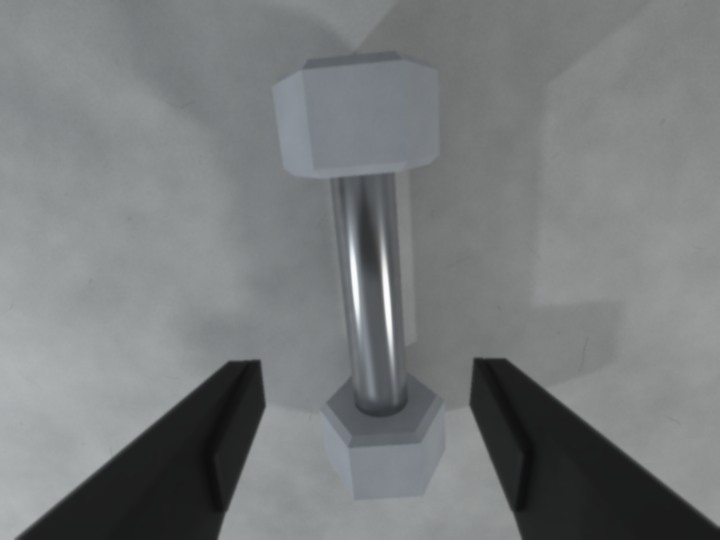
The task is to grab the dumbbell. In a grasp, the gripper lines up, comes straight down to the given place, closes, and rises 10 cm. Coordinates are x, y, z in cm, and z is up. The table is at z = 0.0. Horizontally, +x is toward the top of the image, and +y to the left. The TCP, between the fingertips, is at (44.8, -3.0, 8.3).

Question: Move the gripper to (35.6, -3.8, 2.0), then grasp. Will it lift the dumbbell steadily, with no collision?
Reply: No

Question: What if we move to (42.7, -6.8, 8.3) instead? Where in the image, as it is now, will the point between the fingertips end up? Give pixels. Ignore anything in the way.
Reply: (504, 446)

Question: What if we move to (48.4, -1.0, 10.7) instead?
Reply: (255, 284)
